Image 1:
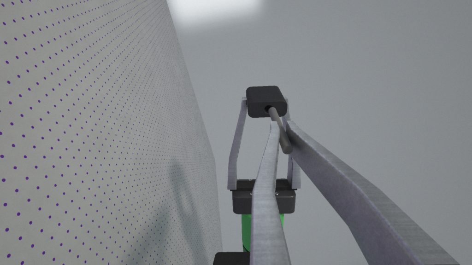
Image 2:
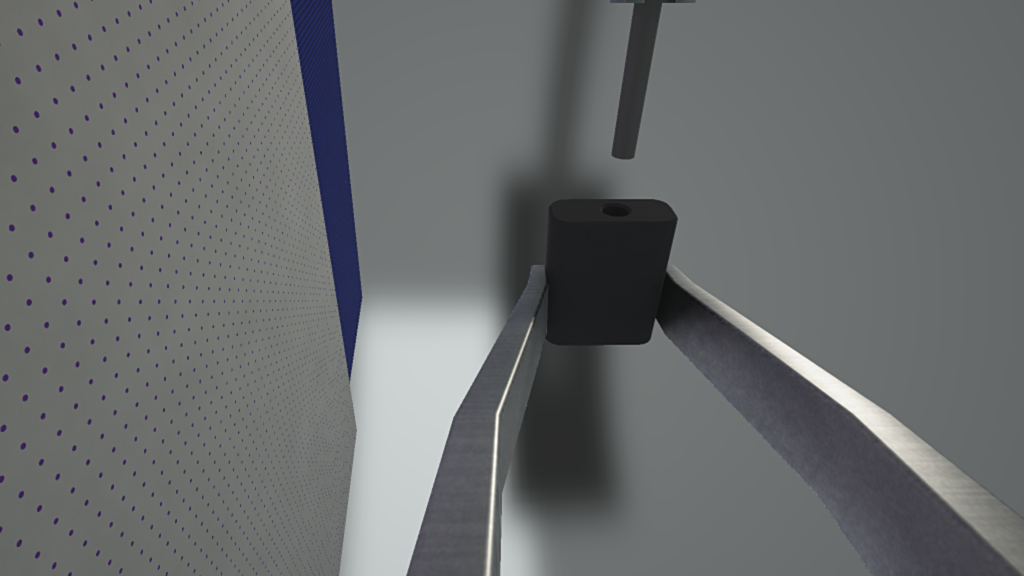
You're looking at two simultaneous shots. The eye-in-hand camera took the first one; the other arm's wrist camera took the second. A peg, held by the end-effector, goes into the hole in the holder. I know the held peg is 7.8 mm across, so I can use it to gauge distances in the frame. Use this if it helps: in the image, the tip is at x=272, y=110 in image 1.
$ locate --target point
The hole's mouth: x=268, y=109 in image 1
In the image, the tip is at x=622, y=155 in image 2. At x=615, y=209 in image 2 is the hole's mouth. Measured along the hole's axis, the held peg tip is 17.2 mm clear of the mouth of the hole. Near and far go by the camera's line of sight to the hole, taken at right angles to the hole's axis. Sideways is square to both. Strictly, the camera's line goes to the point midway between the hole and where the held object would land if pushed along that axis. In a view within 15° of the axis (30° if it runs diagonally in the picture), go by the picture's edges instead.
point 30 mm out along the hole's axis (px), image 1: x=272, y=121
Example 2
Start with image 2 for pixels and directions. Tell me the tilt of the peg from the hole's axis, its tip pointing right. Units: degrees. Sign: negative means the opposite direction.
-1
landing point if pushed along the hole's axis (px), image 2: x=616, y=202
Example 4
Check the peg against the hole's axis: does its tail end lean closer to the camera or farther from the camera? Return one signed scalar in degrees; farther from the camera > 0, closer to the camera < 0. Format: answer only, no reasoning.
0
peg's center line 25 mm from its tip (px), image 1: x=276, y=121
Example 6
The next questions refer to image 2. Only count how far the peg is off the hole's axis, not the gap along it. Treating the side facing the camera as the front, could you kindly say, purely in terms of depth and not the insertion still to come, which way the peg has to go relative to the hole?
Toward the front
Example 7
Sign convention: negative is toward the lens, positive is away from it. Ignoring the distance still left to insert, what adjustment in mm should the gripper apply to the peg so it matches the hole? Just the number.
-6.1
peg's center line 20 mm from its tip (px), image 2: x=633, y=93
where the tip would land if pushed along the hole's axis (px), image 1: x=270, y=104
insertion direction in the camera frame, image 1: [0.01, -0.49, 0.87]
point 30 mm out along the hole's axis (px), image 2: x=628, y=121
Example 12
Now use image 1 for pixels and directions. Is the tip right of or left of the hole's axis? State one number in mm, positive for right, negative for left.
+3.1
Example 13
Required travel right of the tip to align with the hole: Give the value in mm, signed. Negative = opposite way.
-3.1
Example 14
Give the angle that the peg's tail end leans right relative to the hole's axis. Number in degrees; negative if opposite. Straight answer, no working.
+1
